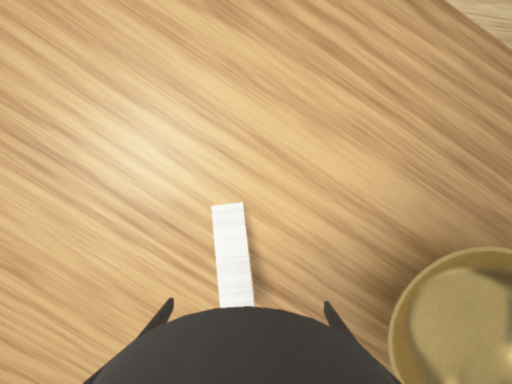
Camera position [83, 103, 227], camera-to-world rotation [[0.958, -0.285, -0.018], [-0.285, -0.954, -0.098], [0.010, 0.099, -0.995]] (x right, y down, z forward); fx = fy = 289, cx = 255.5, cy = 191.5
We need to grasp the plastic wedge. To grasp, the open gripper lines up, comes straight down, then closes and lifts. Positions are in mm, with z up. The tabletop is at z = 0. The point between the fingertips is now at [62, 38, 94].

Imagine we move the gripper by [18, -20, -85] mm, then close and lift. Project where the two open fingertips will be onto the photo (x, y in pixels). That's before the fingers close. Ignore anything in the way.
[234, 267] and [326, 270]

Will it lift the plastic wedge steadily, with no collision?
No.
